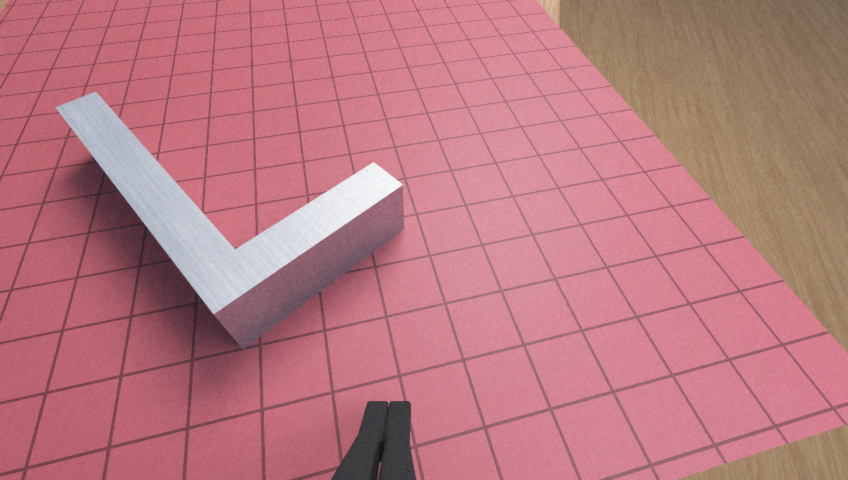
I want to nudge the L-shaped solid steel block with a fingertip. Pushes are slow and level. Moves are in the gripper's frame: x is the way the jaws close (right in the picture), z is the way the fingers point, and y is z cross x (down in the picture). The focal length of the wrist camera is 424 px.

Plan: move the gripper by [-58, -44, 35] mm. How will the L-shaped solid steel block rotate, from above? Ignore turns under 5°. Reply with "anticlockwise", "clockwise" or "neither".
neither
